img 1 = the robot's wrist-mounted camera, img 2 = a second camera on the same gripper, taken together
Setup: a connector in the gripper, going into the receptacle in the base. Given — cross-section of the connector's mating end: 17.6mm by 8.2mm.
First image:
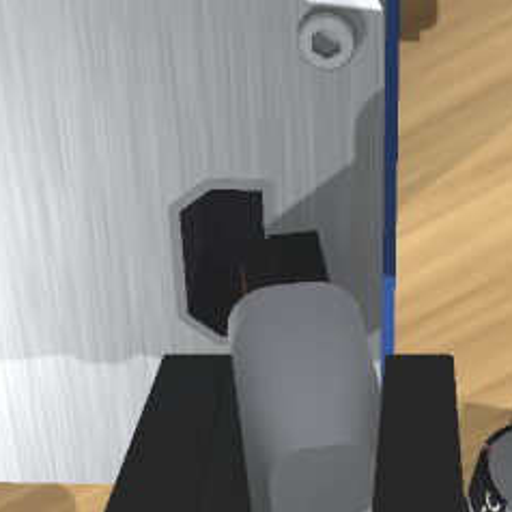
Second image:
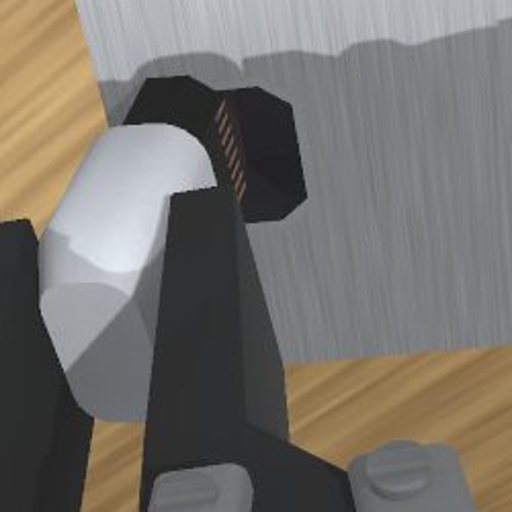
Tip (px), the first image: (284, 304)
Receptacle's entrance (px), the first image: (224, 265)
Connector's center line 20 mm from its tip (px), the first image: (306, 413)
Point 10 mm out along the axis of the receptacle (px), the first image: (216, 316)
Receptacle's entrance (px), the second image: (262, 156)
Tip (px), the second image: (201, 143)
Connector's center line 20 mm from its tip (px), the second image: (153, 249)
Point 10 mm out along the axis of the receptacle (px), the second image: (257, 205)
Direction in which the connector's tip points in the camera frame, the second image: [0.18, -0.67, 0.72]
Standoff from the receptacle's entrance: 1.8 mm
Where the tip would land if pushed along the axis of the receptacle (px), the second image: (202, 134)
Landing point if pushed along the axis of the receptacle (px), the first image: (285, 296)

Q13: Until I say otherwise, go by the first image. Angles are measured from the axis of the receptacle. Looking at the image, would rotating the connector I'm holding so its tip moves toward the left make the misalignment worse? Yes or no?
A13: Yes

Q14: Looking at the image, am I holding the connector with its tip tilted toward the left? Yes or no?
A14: Yes

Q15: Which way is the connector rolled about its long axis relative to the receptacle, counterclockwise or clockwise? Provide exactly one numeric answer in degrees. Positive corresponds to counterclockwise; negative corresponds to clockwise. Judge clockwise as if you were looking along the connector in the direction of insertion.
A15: 3

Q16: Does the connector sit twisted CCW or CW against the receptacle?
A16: It sits twisted 3° CCW.

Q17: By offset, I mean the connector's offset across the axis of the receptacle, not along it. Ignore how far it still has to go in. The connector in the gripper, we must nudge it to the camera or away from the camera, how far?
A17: To the camera, 2.5 mm.

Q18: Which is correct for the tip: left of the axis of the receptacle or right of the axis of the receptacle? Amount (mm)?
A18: 6.8 mm right

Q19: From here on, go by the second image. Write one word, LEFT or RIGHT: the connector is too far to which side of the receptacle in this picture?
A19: LEFT
